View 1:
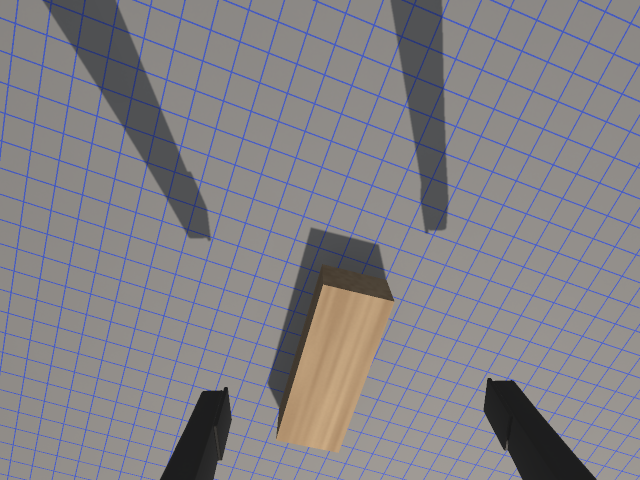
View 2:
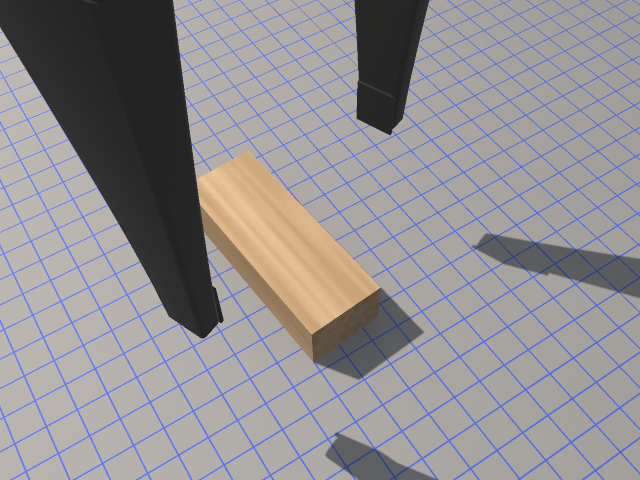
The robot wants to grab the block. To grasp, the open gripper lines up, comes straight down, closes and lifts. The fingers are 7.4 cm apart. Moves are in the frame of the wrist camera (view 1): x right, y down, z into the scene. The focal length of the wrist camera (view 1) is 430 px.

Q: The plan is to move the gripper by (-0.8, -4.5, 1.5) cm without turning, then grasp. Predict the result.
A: The fingers miss it, and close on air.

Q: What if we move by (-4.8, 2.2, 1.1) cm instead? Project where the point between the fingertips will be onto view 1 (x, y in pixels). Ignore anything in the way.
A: (204, 455)

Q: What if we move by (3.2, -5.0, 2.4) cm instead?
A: (443, 227)

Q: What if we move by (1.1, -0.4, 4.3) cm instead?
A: (376, 347)

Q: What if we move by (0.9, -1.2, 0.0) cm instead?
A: (387, 357)

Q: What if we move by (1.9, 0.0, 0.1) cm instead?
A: (422, 397)

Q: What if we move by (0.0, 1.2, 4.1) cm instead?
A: (348, 390)
